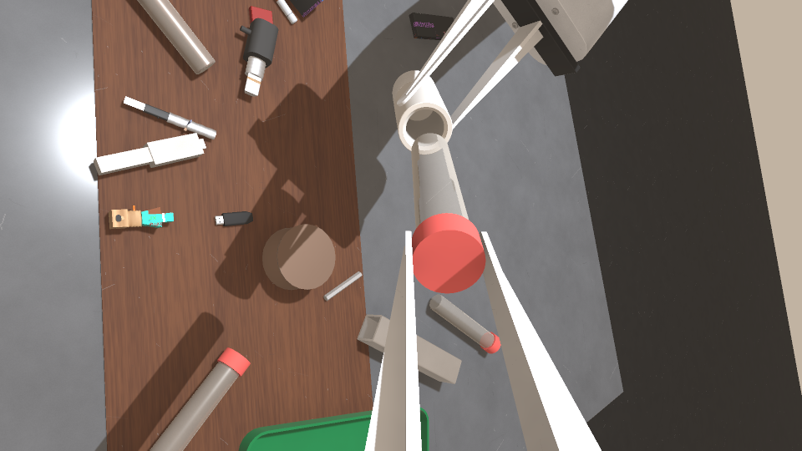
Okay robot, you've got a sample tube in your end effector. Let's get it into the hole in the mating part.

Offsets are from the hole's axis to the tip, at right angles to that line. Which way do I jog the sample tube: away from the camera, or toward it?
toward
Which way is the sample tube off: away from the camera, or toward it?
away
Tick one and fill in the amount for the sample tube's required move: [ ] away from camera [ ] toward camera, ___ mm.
Toward camera, 3.3 mm
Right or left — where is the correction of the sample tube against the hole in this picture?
Right
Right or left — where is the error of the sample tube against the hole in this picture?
Left
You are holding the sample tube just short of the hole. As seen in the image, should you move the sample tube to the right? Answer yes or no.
Yes
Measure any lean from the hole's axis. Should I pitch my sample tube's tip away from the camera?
No.
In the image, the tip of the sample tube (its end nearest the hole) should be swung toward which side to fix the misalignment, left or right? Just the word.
left
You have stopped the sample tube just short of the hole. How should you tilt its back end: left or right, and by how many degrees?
Right, 2°
